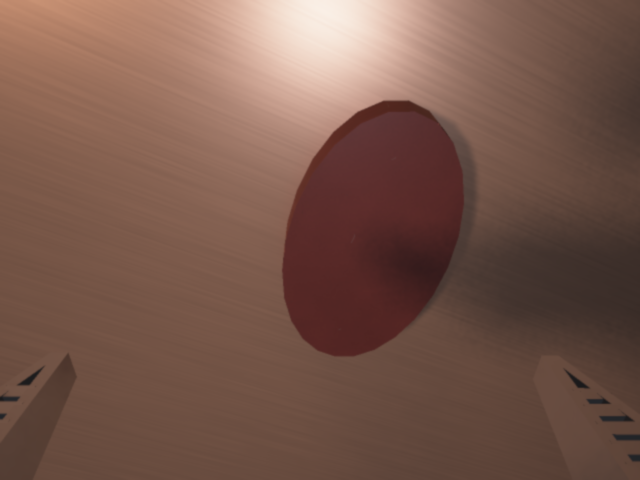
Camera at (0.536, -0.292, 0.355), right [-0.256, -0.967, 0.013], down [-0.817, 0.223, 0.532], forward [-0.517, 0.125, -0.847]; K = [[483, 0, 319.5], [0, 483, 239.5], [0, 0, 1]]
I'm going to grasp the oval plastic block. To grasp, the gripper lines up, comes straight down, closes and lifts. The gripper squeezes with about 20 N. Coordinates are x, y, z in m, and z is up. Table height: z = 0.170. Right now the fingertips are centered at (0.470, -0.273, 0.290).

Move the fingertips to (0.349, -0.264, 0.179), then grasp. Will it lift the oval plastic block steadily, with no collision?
No.
